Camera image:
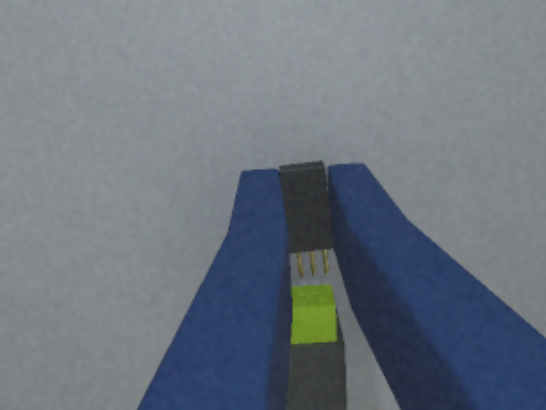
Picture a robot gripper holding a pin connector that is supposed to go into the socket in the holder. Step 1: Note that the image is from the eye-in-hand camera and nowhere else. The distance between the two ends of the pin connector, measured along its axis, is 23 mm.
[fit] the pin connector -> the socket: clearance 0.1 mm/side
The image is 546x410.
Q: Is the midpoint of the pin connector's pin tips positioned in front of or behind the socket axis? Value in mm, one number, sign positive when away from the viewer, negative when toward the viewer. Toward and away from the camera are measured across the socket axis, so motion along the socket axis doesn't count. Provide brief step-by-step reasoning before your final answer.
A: Leading end at (314, 274), socket at (301, 296)
Gap along the axis ≈ 0.3 mm
Pushed straight in, it lands at (314, 275)
Its miss has a component of 20.1 px away from the viewer
Scale that way ≈ 2.8 px/mm
Offset = 20.1 / 2.8 = 7.2 mm
So: 7.2
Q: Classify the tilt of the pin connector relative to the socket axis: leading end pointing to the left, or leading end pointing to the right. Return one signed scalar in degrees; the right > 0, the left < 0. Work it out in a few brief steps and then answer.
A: Leading end at (314, 274)
20 mm back along its center line: (303, 179)
If it were straight, that would be at (309, 180)
The difference has a component of 6.7 px to the left
At about 5.27 px/mm, that's 6.7 / 5.27 = 1.3 mm
Its back end leans asin(1.3 / 20) = 4° that way, so its leading end points to the right
So: 4
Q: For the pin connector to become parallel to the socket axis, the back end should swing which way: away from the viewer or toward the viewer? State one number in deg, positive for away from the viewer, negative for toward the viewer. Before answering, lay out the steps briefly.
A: Leading end at (314, 274)
20 mm back along its center line: (303, 179)
If it were straight, that would be at (309, 180)
The difference has a component of 1.6 px away from the viewer
At about 2.07 px/mm, that's 1.6 / 2.07 = 0.8 mm
Its back end leans asin(0.8 / 20) = 2° that way, so its leading end points toward the viewer
So: -2
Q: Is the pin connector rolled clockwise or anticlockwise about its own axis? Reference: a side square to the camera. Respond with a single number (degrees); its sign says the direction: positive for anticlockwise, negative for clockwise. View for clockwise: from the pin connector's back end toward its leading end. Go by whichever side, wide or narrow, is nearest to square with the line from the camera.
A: 2
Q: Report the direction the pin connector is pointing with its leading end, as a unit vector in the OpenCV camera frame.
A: [0.13, 0.96, 0.23]
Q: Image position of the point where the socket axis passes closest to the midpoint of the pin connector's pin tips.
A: (301, 294)
